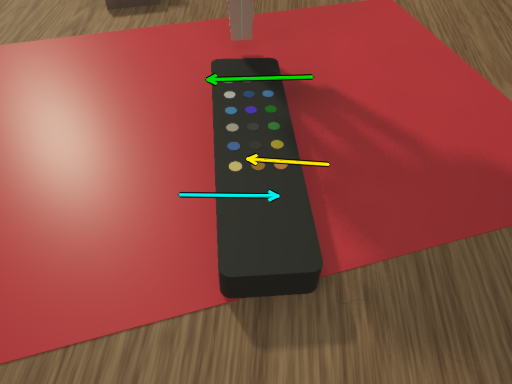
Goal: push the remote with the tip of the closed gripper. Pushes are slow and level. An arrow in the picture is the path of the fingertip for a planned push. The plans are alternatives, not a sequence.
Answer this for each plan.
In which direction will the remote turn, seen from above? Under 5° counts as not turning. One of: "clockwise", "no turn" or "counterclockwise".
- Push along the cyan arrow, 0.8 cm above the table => counterclockwise
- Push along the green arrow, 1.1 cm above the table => counterclockwise
